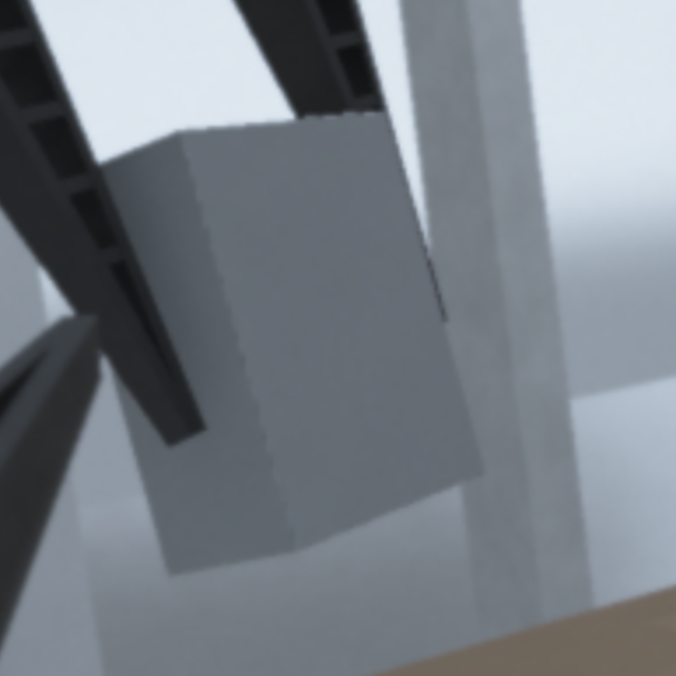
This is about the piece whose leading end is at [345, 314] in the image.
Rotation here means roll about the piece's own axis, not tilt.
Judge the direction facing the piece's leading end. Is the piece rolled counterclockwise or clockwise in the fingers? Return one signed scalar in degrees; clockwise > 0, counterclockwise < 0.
6

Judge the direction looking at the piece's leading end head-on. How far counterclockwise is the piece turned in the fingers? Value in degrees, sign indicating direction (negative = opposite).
-6

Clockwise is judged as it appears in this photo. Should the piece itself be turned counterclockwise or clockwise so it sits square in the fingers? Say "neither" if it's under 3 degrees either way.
Counterclockwise

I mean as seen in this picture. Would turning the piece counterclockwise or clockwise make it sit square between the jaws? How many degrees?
Counterclockwise, 6 degrees
